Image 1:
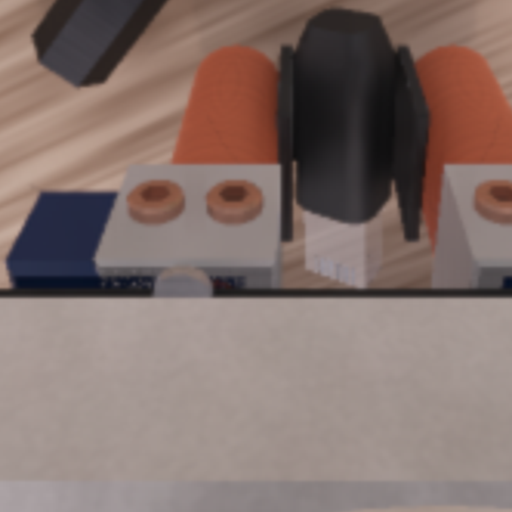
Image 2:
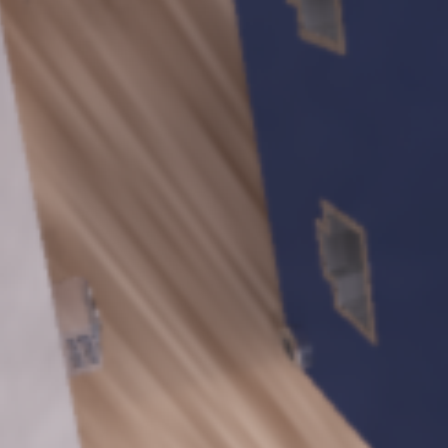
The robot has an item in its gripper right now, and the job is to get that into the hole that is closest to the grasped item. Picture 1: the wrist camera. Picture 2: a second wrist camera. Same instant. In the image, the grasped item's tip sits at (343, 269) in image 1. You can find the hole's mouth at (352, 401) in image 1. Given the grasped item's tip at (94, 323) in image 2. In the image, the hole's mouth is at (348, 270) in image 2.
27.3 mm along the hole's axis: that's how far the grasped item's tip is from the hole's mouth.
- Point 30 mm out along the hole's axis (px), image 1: (342, 276)
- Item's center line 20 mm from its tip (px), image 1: (343, 173)
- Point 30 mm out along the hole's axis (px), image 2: (81, 353)
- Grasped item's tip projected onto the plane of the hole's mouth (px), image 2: (327, 251)
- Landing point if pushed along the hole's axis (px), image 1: (352, 380)

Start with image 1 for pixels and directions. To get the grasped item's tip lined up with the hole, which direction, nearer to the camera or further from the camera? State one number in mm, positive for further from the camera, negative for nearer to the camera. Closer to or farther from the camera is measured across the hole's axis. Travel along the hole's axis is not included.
-5.0

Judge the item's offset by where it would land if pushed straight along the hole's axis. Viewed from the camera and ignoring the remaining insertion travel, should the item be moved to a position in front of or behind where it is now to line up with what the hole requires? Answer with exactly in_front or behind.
in_front

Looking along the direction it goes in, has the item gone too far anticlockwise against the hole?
No

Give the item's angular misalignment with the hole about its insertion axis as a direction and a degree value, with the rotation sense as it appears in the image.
clockwise 31 deg
